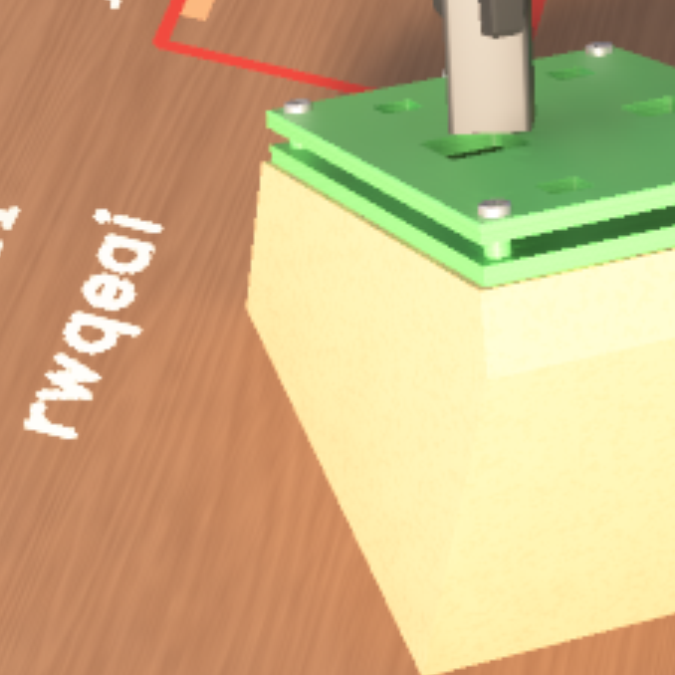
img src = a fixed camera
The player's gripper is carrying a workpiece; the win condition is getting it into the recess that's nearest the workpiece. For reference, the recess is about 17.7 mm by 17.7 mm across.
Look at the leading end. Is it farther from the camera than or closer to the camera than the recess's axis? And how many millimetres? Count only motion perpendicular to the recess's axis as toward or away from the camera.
Can't tell exactly from this view: probably between 5 mm closer and 6 mm farther. I'd look again from closer, or from another side.
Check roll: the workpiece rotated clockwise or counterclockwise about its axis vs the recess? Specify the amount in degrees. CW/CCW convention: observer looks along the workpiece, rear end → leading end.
28 deg clockwise
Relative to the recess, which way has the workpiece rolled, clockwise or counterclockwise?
clockwise
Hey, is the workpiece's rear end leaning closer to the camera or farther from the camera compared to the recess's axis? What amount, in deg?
1 deg farther
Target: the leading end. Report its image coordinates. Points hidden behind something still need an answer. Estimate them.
(492, 123)
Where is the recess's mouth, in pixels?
(474, 143)
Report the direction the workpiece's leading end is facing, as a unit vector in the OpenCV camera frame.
[0.08, 0.95, 0.31]
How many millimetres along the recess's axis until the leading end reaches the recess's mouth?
3 mm
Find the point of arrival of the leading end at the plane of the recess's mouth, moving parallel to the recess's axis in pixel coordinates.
(493, 136)
